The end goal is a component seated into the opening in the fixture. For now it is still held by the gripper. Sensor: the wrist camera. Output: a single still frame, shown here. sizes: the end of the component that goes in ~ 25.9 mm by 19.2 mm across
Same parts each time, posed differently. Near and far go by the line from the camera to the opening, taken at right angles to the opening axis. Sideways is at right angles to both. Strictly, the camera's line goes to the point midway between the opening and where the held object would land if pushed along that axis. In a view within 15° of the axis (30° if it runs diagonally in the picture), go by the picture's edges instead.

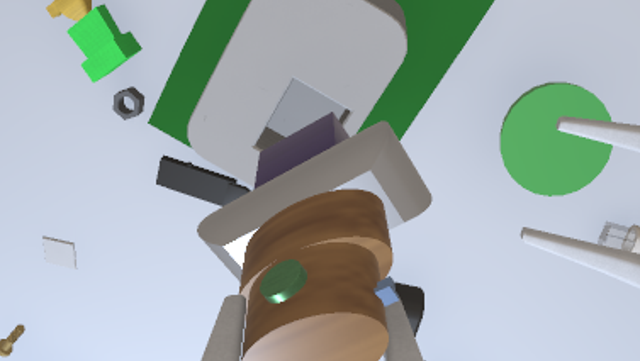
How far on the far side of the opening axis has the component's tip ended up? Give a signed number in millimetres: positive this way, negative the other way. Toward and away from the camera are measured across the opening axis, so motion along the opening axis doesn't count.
-4.2
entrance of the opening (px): x=301, y=129
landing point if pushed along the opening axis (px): x=322, y=125
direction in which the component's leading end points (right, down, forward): [0.00, -0.54, 0.84]

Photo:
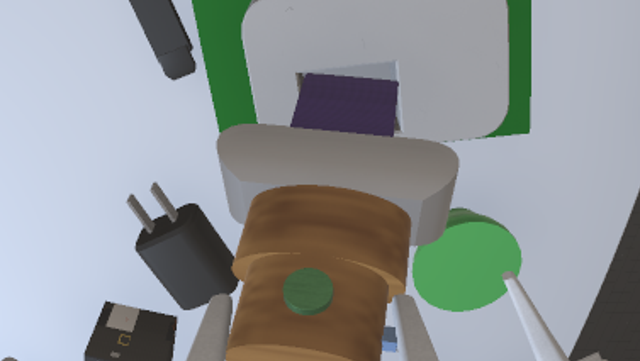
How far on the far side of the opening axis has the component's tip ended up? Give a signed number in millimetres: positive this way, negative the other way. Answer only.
-5.1
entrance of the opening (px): x=351, y=102
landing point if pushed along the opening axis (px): x=349, y=87
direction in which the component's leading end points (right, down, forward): [0.17, -0.75, 0.64]

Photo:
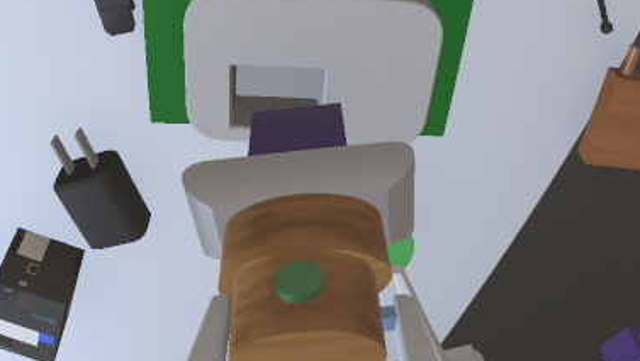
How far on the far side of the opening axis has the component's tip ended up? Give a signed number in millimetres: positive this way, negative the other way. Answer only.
1.5
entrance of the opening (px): x=276, y=99
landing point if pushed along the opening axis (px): x=299, y=103
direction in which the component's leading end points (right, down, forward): [-0.03, -0.63, 0.78]

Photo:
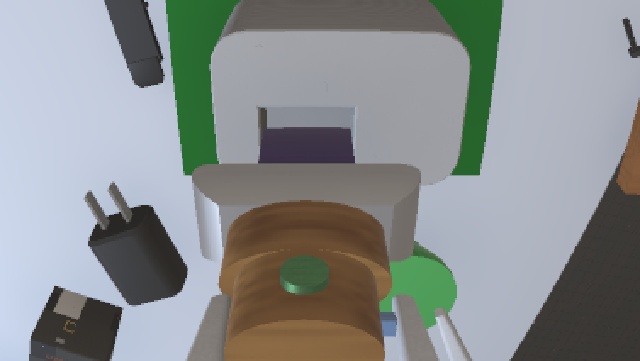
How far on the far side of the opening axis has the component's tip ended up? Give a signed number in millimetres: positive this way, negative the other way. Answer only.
0.0
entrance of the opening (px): x=307, y=140
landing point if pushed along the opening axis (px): x=307, y=140
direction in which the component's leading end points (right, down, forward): [0.00, -0.54, 0.84]

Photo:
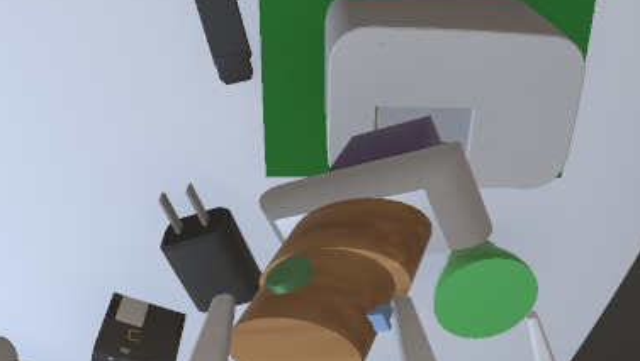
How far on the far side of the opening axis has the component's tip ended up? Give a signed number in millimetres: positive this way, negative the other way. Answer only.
-3.2
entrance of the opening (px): x=422, y=142
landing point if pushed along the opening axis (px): x=400, y=139
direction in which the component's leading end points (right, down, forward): [0.38, -0.54, 0.75]

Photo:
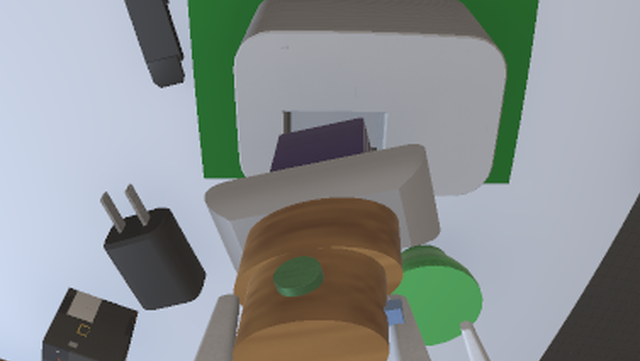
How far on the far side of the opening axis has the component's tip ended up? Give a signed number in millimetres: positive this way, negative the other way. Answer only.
1.2
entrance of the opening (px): x=334, y=147
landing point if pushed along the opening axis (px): x=329, y=150
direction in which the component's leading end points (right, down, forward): [0.07, -0.55, 0.83]

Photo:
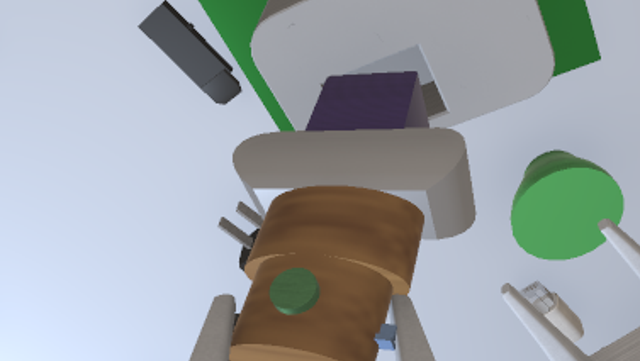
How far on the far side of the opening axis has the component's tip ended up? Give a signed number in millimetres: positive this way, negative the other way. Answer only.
-2.5
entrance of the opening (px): x=386, y=98
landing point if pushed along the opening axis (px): x=379, y=90
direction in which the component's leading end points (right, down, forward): [0.27, -0.76, 0.59]

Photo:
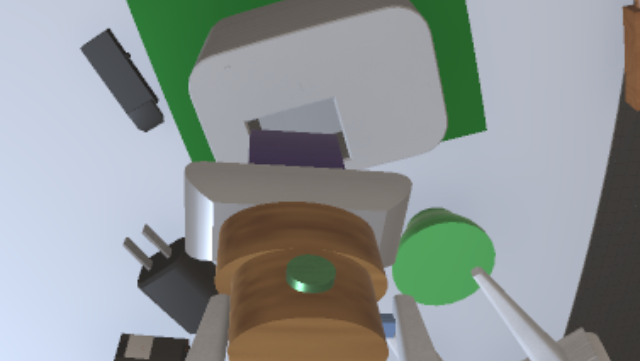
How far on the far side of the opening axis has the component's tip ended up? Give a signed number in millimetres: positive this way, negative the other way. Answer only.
-2.6
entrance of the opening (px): x=299, y=140
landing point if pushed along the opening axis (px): x=290, y=133
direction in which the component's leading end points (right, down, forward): [-0.07, -0.52, 0.85]
